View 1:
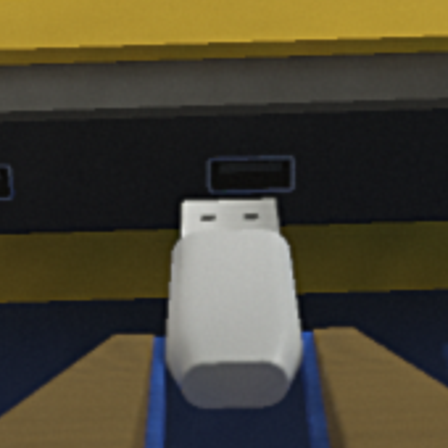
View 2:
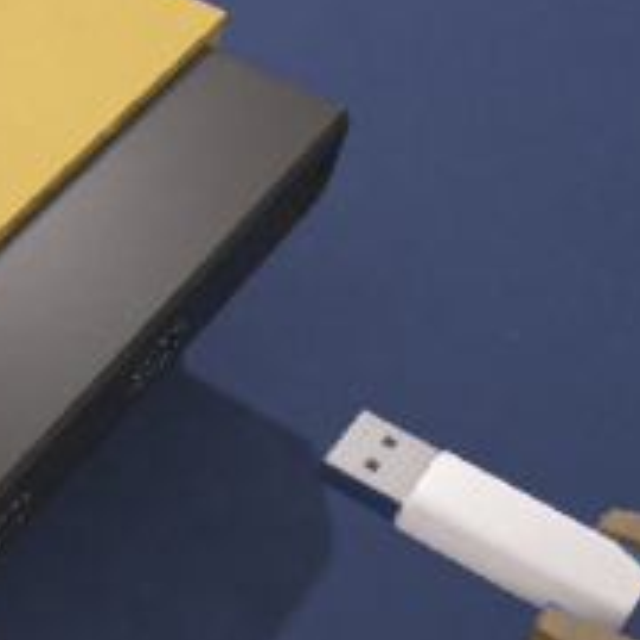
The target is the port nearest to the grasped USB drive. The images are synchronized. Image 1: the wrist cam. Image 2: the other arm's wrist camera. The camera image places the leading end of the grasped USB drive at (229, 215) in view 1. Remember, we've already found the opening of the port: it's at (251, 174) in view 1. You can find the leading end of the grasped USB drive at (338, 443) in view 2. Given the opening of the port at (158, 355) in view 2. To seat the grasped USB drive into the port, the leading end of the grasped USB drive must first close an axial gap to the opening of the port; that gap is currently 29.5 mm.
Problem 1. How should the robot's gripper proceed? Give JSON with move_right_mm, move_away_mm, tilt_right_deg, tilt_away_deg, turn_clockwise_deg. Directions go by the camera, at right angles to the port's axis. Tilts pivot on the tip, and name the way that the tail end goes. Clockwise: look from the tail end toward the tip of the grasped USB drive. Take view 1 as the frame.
{"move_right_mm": 3.3, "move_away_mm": 5.9, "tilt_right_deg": 0, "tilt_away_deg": 0, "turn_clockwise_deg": 0}
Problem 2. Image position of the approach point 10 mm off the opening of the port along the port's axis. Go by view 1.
(253, 199)
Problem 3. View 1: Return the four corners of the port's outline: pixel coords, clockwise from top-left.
(210, 161), (291, 158), (291, 188), (211, 190)
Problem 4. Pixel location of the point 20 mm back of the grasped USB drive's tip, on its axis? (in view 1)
(231, 284)
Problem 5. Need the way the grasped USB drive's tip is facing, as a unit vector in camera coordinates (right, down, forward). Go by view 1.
[-0.01, -0.39, 0.92]
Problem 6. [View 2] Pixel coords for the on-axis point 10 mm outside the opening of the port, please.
(217, 388)
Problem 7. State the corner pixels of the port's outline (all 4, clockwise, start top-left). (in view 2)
(183, 321), (176, 343), (134, 390), (140, 368)
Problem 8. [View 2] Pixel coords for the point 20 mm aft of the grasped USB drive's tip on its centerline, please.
(473, 517)
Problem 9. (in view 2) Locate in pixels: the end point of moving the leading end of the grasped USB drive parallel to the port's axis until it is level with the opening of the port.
(154, 341)
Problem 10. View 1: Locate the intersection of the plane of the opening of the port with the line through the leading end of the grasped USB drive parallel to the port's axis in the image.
(227, 139)
